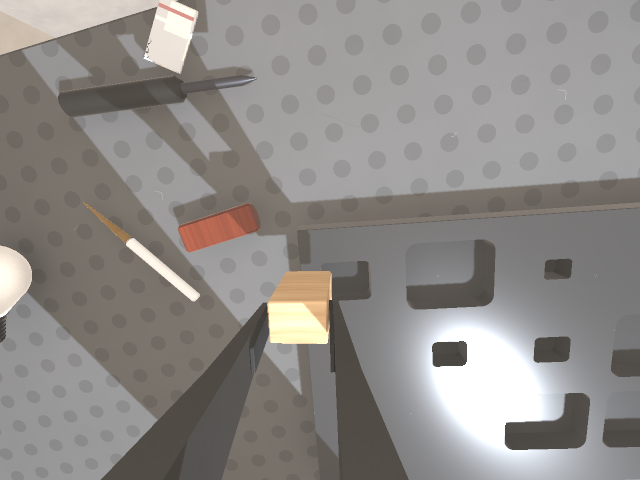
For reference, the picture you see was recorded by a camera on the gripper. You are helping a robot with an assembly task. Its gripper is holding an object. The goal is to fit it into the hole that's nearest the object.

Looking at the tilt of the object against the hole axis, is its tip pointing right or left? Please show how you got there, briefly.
Tip at (308, 287)
30 mm back along its center line: (300, 315)
If it were straight, that would be at (302, 315)
The difference has a component of 2.4 px left
At about 2.69 px/mm, that's 2.4 / 2.69 = 0.9 mm
Its back end leans asin(0.9 / 30) = 2° that way, so its tip points right
So: right
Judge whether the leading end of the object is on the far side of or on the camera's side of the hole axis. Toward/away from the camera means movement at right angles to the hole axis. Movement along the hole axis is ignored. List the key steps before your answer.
Tip at (308, 287), hole at (345, 281)
Gap along the axis ≈ 17.7 mm
Pushed straight in, it lands at (311, 275)
Its miss has a component of 3.8 px towards the camera
Scale that way ≈ 1.85 px/mm
Offset = 3.8 / 1.85 = 2.1 mm
So: camera's side
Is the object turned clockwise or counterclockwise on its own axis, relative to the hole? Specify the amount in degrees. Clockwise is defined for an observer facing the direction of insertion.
3° clockwise
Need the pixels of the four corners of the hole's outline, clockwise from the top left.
(319, 263), (370, 260), (372, 299), (322, 301)
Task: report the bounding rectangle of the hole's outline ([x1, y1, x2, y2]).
[319, 260, 372, 301]
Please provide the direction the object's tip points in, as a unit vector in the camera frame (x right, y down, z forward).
[0.07, -0.20, 0.98]
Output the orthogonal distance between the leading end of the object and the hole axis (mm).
18.1
